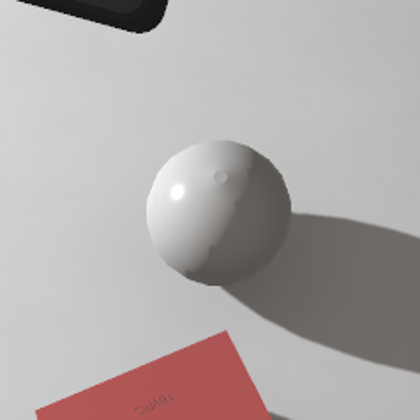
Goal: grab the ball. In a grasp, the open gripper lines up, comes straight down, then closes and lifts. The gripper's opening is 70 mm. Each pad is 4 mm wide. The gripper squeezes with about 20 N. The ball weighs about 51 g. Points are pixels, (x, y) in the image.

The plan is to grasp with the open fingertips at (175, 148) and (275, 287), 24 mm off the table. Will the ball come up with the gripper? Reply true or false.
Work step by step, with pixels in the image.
Way in: clear.
The fingers overlap it by 30 mm from their tips.
Width at the pads: 54 mm
Once gripped, the pads press on it head-on.
Weight: about 51 g
Center of mass: (219, 213), 2 mm horizontally from the middle of where it's gripped
The pads can hold that.
Answer: true
